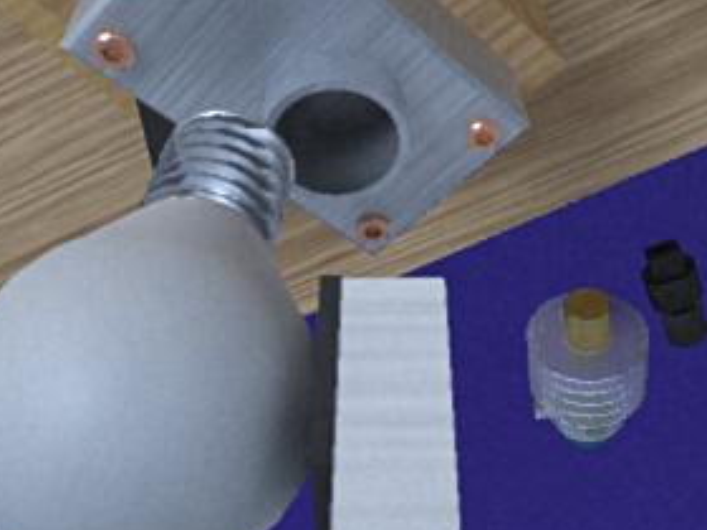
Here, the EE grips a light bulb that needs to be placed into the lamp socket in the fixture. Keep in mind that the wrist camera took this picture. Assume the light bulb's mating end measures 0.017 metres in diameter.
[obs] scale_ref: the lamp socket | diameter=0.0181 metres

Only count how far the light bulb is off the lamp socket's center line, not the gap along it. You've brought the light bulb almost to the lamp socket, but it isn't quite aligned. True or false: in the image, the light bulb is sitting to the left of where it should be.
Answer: True
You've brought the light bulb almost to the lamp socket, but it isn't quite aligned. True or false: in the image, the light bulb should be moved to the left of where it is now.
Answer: False
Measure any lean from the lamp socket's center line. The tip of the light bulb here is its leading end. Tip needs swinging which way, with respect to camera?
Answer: Away from the camera.
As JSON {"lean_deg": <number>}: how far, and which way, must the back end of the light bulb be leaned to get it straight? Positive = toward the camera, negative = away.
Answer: {"lean_deg": 6}
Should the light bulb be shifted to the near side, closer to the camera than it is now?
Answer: No
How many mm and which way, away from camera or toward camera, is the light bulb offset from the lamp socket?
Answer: 2 mm toward the camera.
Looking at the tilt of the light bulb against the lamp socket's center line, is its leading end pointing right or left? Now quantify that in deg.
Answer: Right, 9°
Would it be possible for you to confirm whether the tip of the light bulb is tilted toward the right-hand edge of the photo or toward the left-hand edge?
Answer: It is tilted toward the right-hand edge.
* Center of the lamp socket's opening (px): (336, 144)
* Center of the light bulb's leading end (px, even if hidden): (232, 157)
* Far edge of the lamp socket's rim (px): (331, 195)
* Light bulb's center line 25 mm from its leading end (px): (180, 303)
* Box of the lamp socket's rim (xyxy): [271, 89, 399, 195]
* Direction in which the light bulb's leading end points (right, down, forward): [0.08, -0.69, 0.72]
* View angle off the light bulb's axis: 43°
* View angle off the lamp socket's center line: 35°
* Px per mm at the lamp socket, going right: 7.1
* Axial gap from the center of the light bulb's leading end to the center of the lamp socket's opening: 8 mm
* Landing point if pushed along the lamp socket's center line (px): (236, 125)
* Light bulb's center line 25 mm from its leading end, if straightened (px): (217, 289)
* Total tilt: 11°
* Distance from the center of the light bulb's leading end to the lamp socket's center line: 14 mm
